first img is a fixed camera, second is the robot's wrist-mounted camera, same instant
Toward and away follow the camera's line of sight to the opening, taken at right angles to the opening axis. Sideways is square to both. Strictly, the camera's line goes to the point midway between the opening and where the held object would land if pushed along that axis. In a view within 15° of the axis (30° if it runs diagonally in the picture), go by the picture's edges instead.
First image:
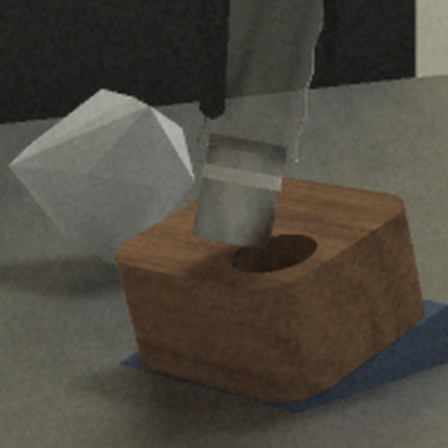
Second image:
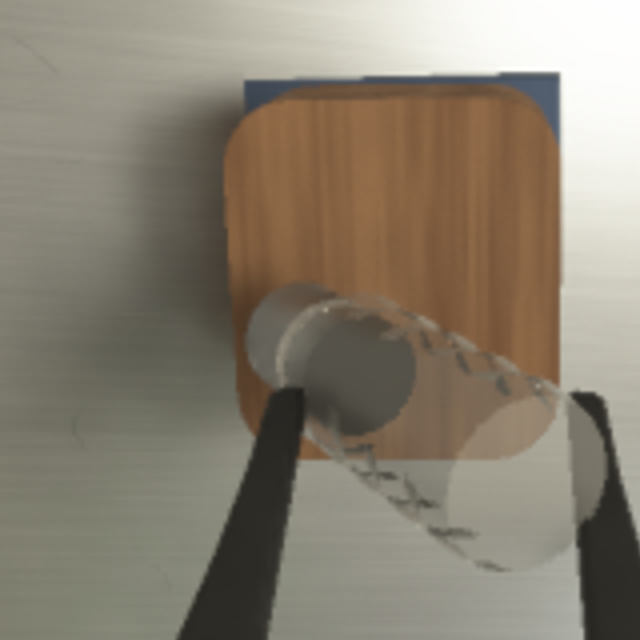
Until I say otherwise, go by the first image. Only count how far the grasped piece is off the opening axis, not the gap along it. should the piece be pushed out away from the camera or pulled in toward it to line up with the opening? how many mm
pulled in toward the camera, 1.7 mm
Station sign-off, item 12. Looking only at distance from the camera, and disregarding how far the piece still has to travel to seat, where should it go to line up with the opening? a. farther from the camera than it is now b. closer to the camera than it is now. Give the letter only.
b
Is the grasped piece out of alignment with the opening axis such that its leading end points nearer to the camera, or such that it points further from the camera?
nearer
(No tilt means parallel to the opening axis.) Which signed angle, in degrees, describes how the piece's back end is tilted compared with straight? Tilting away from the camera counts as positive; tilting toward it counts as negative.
+20°
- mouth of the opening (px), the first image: x=273, y=253
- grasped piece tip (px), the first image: x=230, y=242
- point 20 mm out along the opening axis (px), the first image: x=257, y=178
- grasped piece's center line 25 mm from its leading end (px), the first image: x=248, y=142
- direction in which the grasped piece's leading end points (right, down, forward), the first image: [-0.18, 0.98, -0.02]
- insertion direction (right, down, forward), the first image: [0.19, 0.92, 0.34]
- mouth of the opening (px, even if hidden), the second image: x=338, y=370
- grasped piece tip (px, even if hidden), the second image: x=297, y=335
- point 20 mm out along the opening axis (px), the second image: x=326, y=406
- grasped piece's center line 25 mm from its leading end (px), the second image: x=359, y=376
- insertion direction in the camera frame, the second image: [0.03, -0.31, 0.95]
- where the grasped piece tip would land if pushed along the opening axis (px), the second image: x=300, y=328
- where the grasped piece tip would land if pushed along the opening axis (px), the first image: x=234, y=259
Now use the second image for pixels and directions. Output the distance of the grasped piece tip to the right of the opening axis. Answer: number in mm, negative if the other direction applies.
-9.0
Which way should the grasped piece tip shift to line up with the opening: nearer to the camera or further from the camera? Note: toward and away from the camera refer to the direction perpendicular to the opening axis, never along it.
further
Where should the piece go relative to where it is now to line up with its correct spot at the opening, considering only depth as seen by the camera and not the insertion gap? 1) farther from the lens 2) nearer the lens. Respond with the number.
1
